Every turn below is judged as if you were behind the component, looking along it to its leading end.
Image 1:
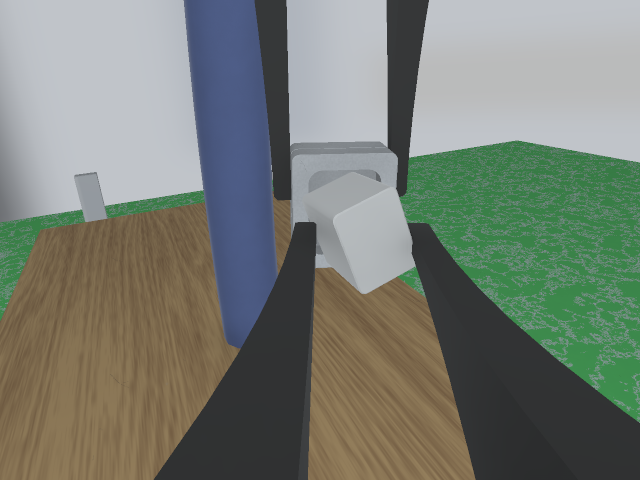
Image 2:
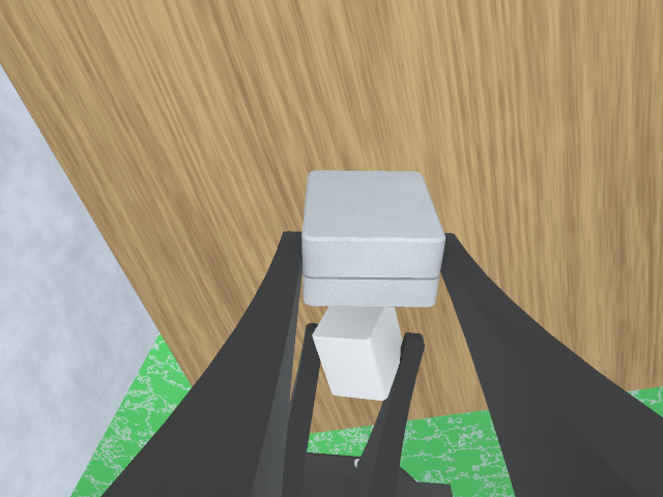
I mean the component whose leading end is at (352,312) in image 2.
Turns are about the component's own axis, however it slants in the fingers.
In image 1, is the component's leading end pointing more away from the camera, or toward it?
away
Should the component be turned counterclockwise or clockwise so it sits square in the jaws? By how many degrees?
clockwise, 22 degrees
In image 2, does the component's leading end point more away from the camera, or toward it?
toward
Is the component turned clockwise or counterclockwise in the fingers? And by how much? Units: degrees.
counterclockwise, 22 degrees
